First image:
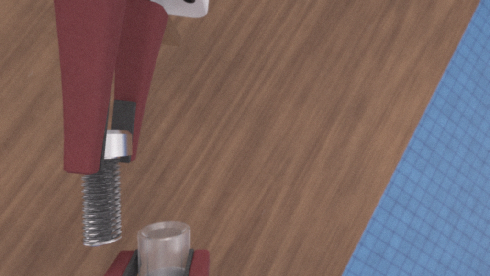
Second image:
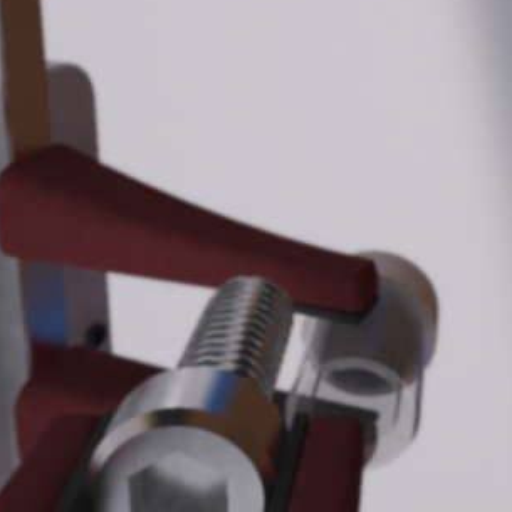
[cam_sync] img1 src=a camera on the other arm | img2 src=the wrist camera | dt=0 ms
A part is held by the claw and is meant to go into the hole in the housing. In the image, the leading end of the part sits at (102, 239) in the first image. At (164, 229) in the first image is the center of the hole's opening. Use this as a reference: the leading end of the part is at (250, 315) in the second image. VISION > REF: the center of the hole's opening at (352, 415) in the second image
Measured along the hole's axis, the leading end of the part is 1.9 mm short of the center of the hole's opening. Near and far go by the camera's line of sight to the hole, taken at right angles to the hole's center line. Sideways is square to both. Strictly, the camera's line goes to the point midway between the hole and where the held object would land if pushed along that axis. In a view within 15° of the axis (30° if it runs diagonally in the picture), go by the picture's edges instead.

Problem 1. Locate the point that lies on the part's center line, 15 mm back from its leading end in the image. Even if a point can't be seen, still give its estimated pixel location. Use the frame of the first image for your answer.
(101, 193)
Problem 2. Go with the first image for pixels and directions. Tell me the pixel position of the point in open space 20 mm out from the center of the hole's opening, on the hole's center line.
(163, 176)
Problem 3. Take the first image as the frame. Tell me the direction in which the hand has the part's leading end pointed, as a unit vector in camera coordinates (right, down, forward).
[0.02, 1.00, 0.00]
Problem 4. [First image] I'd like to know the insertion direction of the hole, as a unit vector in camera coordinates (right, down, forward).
[0.00, 1.00, 0.03]
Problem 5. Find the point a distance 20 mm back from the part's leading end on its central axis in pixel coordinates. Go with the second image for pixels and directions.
(215, 406)
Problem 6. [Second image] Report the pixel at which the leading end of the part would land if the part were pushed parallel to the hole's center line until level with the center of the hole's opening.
(253, 307)
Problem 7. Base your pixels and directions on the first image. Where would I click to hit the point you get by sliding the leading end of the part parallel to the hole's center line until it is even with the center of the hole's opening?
(102, 245)
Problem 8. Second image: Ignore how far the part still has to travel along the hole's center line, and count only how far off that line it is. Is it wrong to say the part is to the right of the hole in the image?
Yes
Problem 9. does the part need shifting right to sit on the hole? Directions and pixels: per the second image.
yes
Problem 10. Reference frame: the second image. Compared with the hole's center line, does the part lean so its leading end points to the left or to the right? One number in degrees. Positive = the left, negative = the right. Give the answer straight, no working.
2
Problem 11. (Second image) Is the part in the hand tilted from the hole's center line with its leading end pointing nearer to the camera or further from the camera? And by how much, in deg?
further, 1°
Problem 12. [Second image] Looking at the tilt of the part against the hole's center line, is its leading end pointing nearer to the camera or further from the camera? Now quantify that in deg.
further, 1°
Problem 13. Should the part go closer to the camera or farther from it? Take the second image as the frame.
Farther
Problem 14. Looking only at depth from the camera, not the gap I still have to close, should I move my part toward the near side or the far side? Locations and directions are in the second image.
Toward the far side.
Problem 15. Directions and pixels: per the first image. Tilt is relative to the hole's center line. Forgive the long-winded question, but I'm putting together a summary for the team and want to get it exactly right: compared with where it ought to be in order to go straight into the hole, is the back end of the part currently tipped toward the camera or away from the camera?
Away
